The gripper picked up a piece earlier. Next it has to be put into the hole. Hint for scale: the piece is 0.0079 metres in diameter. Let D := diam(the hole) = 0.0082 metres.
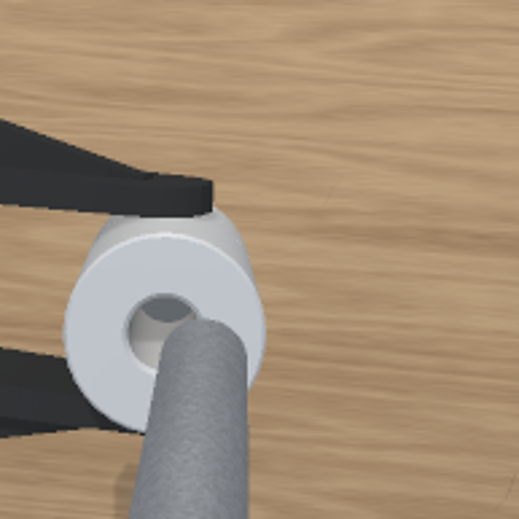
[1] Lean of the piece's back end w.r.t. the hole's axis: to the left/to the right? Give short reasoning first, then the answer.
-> Leading end at [204, 357]
20 mm back along its center line: [195, 452]
If it were straight, that would be at [208, 428]
The difference has a component of 13.0 px to the left
At about 13.34 px/mm, that's 13.0 / 13.34 = 1.0 mm
Its back end leans asin(1.0 / 20) = 3° that way, so its leading end points to the right
=> Left
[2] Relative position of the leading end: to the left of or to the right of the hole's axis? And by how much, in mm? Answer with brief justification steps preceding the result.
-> Leading end at [204, 357], hole at [164, 334]
Gap along the axis ≈ 24.2 mm
Pushed straight in, it lands at [200, 299]
Its miss has a component of 36.2 px to the right
Scale that way ≈ 9.06 px/mm
Offset = 36.2 / 9.06 = 4.0 mm
=> Right, 4.0 mm
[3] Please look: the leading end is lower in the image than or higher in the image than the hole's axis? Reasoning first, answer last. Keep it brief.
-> Leading end at [204, 357], hole at [164, 334]
Gap along the axis ≈ 24.2 mm
Pushed straight in, it lands at [200, 299]
Its miss has a component of 35.2 px toward the top of the picture
Scale that way ≈ 9.04 px/mm
Offset = 35.2 / 9.04 = 3.9 mm
=> Higher
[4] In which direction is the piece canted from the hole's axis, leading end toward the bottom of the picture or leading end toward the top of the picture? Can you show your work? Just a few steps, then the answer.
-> Leading end at [204, 357]
20 mm back along its center line: [195, 452]
If it were straight, that would be at [208, 428]
The difference has a component of 24.1 px toward the bottom of the picture
At about 13.29 px/mm, that's 24.1 / 13.29 = 1.8 mm
Its back end leans asin(1.8 / 20) = 5° that way, so its leading end points toward the top of the picture
=> Up
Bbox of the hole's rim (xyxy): [127, 298, 201, 371]
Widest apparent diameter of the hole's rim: 74 px
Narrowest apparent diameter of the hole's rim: 73 px
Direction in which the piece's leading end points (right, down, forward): [0.05, -0.10, 0.99]
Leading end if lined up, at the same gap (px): [160, 400]
